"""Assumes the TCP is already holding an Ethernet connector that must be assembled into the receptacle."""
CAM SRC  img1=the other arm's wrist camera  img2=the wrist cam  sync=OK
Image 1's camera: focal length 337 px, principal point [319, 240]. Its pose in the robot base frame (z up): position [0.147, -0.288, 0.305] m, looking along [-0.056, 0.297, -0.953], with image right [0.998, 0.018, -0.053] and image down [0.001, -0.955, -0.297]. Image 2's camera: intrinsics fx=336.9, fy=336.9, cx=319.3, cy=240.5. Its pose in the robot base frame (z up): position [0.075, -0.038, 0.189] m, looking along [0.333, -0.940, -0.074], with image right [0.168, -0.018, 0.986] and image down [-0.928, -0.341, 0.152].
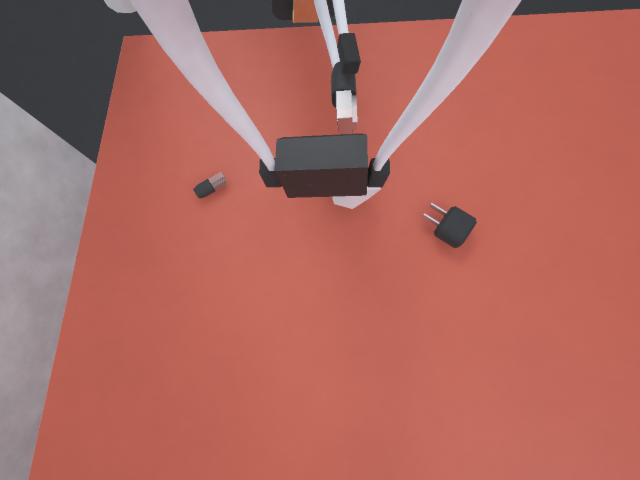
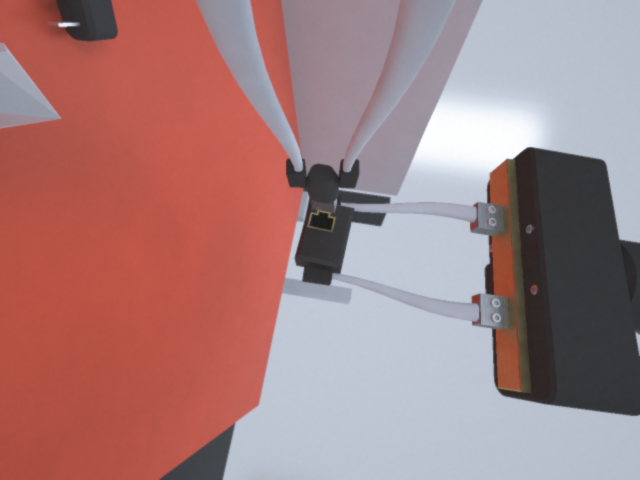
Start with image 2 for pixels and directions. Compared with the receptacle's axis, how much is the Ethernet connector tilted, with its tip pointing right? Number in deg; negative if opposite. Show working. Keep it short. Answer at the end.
Tip at [324, 205]
30 mm back along its center line: [321, 176]
If it were straight, that would be at [325, 174]
The difference has a component of 3.4 px left
At about 2.33 px/mm, that's 3.4 / 2.33 = 1.5 mm
Its back end leans asin(1.5 / 30) = 3° that way, so its tip points right
Answer: 3
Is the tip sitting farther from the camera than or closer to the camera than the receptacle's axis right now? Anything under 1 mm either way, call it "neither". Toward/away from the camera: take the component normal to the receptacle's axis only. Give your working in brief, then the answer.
Image 2: tip at [324, 205], receptacle at [321, 222]
Image 1: tip at [345, 126], receptacle at [335, 153]
Let g be the gap along the axis, d the offset away from image 2's camera, and s the offset to the right in image 2
s ≈ 1.7 mm
In image 2 it looks 8.5 mm out along the axis: 0.39 g + 0.92 d - 0.01 s = 8.5
In image 1 it looks 11.3 mm out along the axis: 0.85 g - 0.08 d + 0.51 s = 11.3
Solving: g = 12.6 mm, d = 3.9 mm
Answer: farther
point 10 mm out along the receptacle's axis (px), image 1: [335, 133]
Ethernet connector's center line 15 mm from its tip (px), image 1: [344, 99]
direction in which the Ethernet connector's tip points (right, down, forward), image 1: [0.01, 0.94, -0.33]
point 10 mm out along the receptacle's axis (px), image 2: [321, 214]
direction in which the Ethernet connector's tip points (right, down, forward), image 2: [0.06, 0.32, 0.95]
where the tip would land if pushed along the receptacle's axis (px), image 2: [324, 215]
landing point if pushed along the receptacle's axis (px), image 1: [345, 151]
